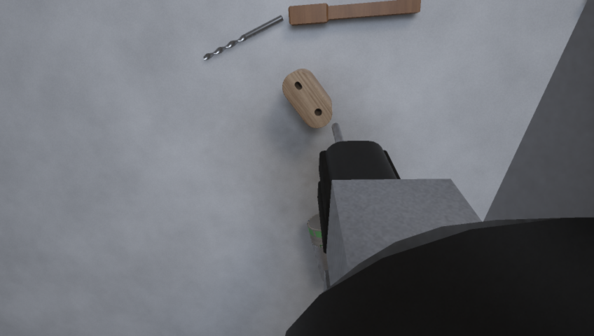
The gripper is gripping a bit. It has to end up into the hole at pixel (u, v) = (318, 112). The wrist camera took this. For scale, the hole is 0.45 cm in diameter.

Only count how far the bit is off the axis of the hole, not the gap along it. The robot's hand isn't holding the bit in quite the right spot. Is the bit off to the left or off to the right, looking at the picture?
It's off to the right.
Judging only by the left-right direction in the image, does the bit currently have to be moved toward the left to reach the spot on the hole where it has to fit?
Yes
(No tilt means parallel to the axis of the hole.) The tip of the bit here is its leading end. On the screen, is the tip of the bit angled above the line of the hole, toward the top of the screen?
Yes
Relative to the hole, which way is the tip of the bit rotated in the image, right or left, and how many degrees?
Left, 6 degrees
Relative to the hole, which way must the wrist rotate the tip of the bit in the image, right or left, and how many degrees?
Right, 6 degrees
